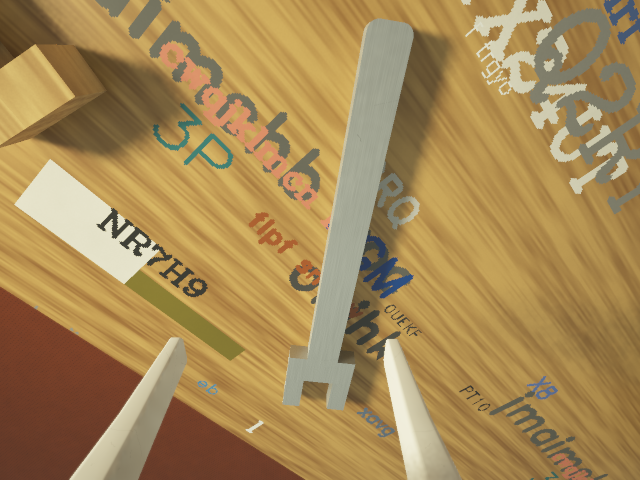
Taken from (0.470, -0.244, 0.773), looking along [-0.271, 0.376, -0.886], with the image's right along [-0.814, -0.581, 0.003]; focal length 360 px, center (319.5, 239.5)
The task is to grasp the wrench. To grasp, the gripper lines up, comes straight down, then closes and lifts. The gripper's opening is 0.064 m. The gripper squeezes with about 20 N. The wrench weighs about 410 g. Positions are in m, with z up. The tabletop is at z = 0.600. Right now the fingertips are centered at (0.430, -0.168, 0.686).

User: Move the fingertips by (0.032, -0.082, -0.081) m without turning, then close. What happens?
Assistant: It swings in the fingers, since they grip too far from its center of mass.

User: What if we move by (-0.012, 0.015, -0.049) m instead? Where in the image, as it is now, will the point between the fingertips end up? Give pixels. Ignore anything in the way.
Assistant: (298, 302)

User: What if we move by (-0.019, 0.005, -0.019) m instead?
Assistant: (323, 342)

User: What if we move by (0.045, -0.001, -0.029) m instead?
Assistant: (187, 234)

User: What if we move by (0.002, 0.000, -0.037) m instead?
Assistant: (288, 280)

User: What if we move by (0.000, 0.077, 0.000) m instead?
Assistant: (180, 466)

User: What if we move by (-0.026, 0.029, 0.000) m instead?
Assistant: (299, 427)

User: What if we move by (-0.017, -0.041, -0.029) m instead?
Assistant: (392, 242)
